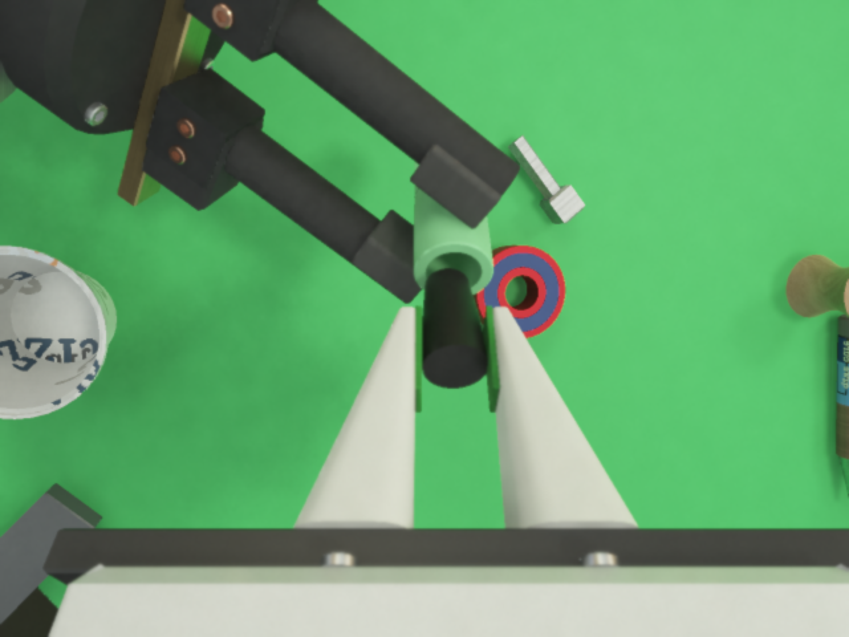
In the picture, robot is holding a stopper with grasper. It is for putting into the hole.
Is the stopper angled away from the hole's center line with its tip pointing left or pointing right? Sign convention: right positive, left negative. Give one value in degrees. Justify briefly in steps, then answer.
Tip at (446, 285)
20 mm back along its center line: (453, 351)
If it were straight, that would be at (450, 356)
The difference has a component of 3.9 px right
At about 5.03 px/mm, that's 3.9 / 5.03 = 0.8 mm
Its tail end leans asin(0.8 / 20) = 2° that way, so its tip points left
So: -2

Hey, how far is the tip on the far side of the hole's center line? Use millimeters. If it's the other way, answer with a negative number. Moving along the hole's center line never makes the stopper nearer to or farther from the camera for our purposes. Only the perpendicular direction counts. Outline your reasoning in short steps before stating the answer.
Tip at (446, 285), hole at (453, 273)
Gap along the axis ≈ 1.3 mm
Pushed straight in, it lands at (446, 281)
Its miss has a component of 7.6 px farther from the camera
Scale that way ≈ 3.2 px/mm
Offset = 7.6 / 3.2 = 2.4 mm
So: 2.4

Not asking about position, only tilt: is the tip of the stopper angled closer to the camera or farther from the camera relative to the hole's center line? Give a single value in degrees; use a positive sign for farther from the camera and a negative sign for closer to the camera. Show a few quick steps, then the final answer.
If it were straight, the stopper would be seen about 45° from end-on
It's seen about 41° from end-on
Its tail end leans 45 - 41 = 4° closer to the camera, so its tip points farther from the camera
So: 4
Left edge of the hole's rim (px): (425, 274)
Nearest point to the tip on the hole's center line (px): (453, 277)
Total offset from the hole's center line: 2.9 mm
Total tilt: 5°
